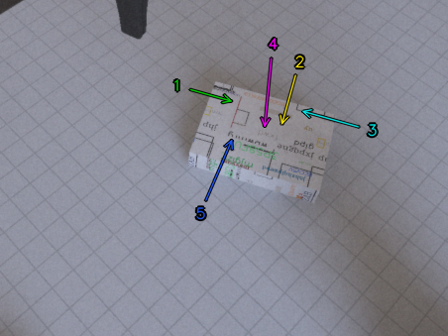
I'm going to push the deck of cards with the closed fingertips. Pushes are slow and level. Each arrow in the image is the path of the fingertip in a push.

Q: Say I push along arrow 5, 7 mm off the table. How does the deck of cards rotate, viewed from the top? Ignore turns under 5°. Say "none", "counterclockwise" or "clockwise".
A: clockwise
